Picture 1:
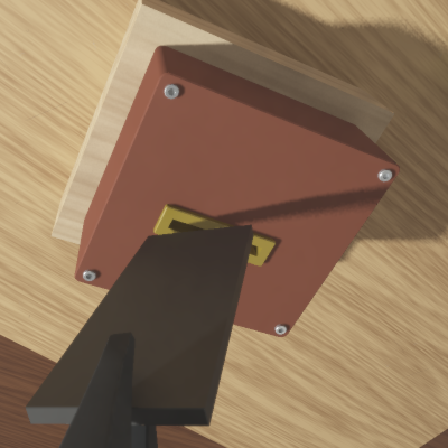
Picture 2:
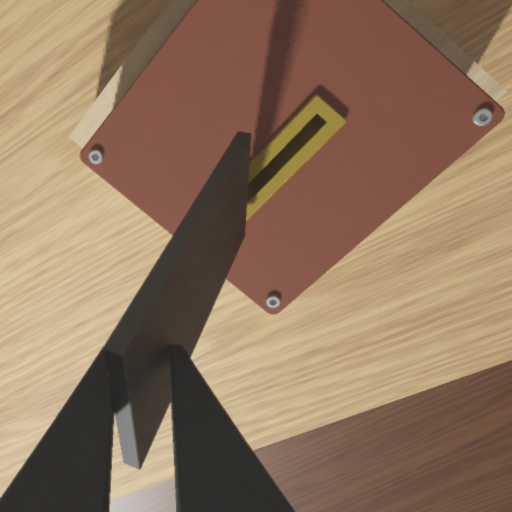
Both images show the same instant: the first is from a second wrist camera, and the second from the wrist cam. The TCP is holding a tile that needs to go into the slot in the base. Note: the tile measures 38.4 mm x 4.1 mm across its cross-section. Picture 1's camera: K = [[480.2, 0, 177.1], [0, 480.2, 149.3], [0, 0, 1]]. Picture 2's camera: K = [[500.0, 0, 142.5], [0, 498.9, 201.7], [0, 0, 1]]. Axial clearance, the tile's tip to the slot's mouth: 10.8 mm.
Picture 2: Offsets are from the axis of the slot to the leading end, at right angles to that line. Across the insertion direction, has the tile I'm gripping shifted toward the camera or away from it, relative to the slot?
It has shifted away from the camera.

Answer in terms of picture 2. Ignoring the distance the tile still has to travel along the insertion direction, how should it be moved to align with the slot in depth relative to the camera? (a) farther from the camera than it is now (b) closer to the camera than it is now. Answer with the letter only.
b

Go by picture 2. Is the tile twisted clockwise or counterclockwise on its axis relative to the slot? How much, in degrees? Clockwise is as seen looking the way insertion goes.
Counterclockwise, 37°

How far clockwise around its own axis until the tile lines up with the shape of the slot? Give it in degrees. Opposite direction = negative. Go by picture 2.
37

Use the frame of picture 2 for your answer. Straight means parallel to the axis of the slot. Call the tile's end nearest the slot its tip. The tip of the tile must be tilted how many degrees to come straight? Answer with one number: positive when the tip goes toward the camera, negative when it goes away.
-13°

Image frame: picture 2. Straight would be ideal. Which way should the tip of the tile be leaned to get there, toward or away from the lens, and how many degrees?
Away from the lens, 13°

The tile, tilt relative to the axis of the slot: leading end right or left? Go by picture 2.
Right

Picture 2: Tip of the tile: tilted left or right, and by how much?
Right by 17°
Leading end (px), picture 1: [199, 235]
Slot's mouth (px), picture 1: [216, 238]
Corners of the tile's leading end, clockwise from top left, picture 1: [148, 235], [251, 224], [253, 235], [151, 245]
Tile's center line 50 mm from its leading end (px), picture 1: [160, 316]
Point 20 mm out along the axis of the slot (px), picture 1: [224, 272]
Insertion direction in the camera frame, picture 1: [-0.08, -0.43, 0.90]
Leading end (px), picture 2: [241, 186]
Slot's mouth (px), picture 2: [277, 163]
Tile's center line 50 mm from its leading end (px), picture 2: [185, 295]
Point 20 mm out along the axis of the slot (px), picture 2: [282, 181]
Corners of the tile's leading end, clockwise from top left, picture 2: [237, 130], [251, 132], [245, 235], [233, 232]
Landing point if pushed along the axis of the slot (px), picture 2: [241, 176]
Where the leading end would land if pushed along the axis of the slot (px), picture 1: [196, 218]
